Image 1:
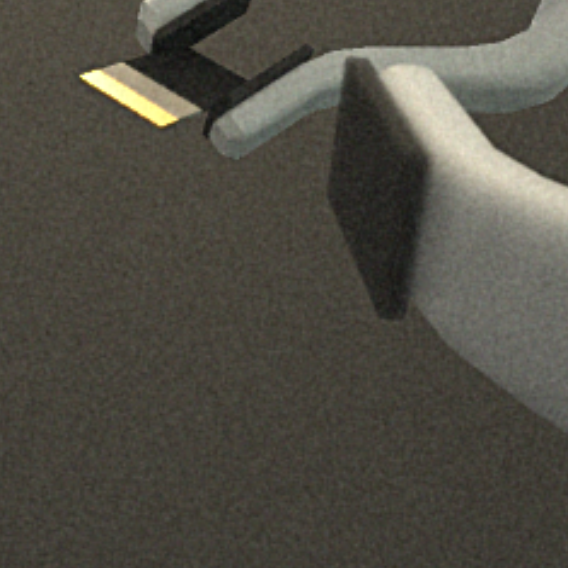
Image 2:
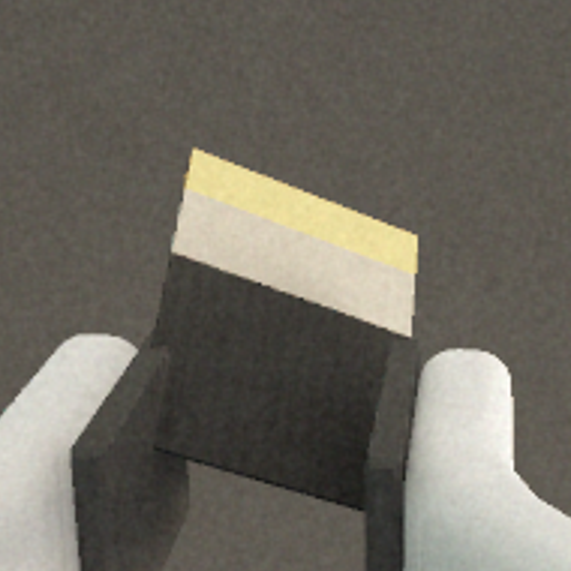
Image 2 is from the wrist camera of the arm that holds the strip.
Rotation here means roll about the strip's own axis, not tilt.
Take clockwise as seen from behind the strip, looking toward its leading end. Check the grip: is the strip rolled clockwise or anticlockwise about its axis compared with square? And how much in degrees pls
clockwise, 27°
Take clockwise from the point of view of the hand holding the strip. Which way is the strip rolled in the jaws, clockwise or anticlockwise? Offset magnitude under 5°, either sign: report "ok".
clockwise
